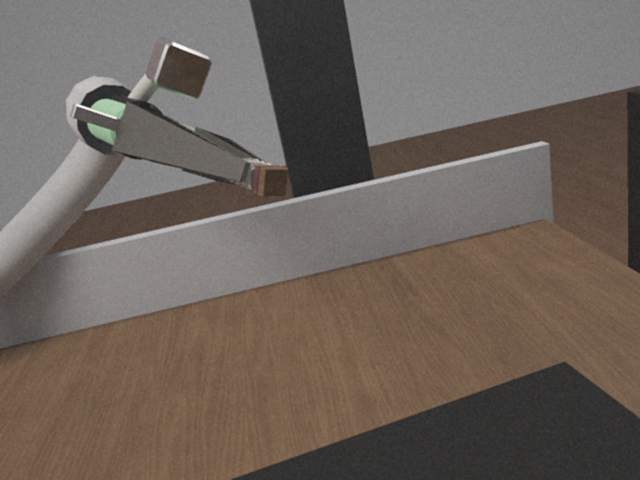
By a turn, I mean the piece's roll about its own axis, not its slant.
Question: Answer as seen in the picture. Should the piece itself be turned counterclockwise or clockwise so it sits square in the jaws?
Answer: Clockwise
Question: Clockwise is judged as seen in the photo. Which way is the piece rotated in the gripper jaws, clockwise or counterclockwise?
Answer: Counterclockwise
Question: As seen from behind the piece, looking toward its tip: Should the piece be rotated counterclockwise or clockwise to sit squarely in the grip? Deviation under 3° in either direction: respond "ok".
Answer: Counterclockwise
